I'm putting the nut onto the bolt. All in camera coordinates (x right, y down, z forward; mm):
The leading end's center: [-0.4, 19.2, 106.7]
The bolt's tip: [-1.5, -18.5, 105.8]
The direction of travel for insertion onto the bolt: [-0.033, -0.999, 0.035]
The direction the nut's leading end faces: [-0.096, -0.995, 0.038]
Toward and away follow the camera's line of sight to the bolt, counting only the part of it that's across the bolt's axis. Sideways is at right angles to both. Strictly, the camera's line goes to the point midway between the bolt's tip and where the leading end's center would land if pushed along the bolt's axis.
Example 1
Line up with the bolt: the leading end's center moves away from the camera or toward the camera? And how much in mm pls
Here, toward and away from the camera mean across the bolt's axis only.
Toward, 2 mm
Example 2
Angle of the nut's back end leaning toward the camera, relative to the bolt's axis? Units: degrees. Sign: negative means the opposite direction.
0
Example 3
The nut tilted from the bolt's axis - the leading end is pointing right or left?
Left
